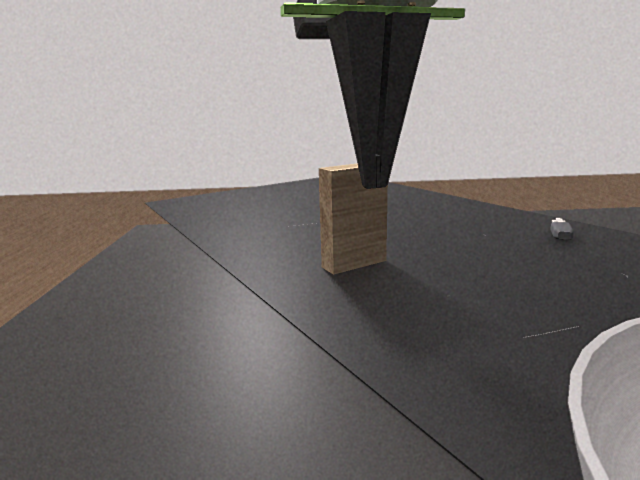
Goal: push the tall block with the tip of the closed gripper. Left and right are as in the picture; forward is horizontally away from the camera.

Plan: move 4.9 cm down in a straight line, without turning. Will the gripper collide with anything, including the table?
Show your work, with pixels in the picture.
Path of the gripper's tip: (375, 187) to (374, 250)
Height above the table: 7.5 cm to 2.6 cm
Nothing is in the way.
Answer: No.
